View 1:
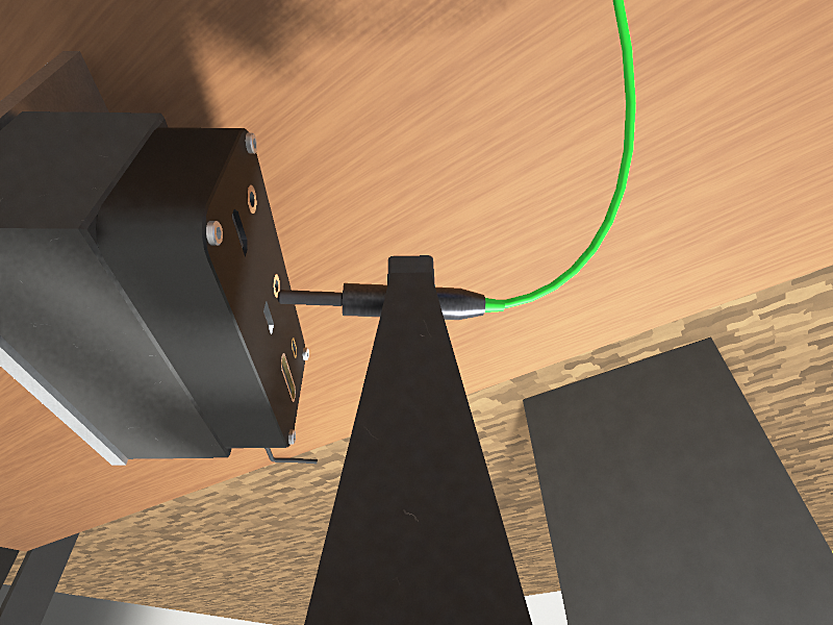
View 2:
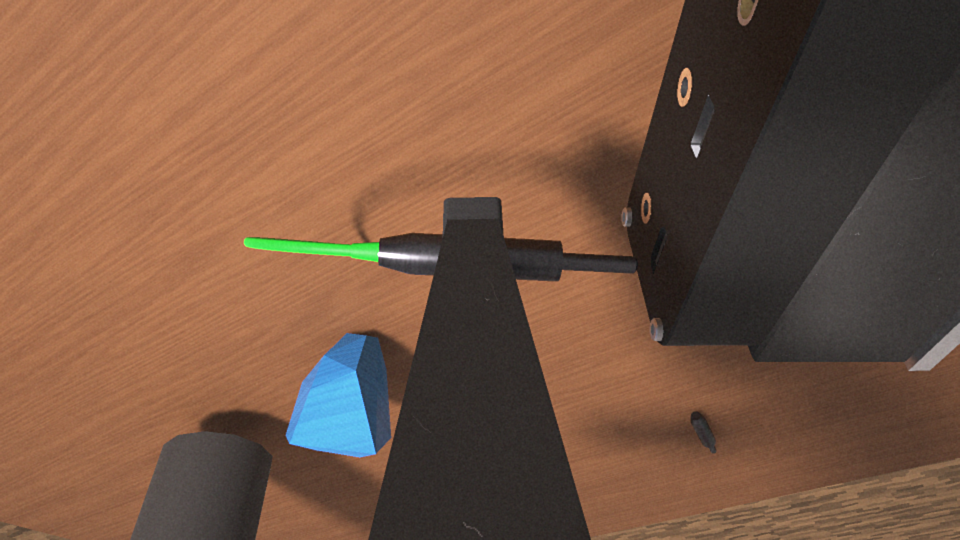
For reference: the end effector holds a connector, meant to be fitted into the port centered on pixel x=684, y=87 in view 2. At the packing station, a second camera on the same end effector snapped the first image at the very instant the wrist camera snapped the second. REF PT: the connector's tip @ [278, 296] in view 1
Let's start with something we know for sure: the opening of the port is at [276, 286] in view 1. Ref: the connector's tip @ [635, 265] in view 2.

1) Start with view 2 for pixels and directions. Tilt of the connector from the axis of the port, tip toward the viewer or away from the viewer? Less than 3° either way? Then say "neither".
neither
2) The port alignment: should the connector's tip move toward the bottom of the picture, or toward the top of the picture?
Up
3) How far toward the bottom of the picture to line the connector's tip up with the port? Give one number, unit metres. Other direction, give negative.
-0.040
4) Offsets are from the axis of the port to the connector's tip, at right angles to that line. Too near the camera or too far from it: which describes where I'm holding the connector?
Too near the camera.
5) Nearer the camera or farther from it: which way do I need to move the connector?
Farther from it.
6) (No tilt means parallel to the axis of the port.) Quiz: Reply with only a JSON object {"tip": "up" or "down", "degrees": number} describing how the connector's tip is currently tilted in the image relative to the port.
{"tip": "down", "degrees": 3.1}
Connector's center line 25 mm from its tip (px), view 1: [368, 300]
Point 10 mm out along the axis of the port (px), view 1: [304, 286]
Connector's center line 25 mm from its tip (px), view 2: [528, 259]
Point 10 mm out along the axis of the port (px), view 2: [641, 87]
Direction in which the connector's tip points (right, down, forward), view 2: [1.00, 0.05, 0.08]
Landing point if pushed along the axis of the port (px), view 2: [684, 265]
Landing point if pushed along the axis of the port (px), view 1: [238, 296]
